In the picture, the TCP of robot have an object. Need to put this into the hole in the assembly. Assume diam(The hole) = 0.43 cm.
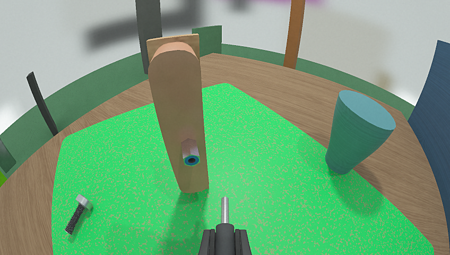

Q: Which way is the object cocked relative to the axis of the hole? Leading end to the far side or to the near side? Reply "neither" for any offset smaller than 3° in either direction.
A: Far side

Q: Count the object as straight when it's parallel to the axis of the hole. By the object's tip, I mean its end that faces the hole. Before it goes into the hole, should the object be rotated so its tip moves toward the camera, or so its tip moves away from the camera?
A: It should be rotated so its tip moves toward the camera.
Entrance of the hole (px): [191, 160]
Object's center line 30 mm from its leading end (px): [224, 250]
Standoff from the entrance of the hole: 21.4 mm

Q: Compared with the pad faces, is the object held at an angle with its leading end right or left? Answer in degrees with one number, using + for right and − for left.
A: 0
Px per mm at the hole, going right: 1.8
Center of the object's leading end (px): [224, 198]

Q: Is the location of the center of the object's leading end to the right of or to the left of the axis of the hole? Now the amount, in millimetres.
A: Right, 12.4 mm

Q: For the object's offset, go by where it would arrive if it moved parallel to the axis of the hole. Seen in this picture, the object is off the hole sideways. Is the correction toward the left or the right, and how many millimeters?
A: Toward the left, 12.4 mm
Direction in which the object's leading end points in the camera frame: [0.00, -0.46, 0.89]
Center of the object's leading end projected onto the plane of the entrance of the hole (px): [215, 168]

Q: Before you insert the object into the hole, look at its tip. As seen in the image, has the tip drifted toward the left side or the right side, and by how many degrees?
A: The right side, 15 degrees

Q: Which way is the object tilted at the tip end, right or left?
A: Right

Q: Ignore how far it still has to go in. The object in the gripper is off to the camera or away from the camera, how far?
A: Away from the camera, 11.7 mm.

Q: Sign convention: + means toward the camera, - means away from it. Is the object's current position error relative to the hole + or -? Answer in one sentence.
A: The error is -.
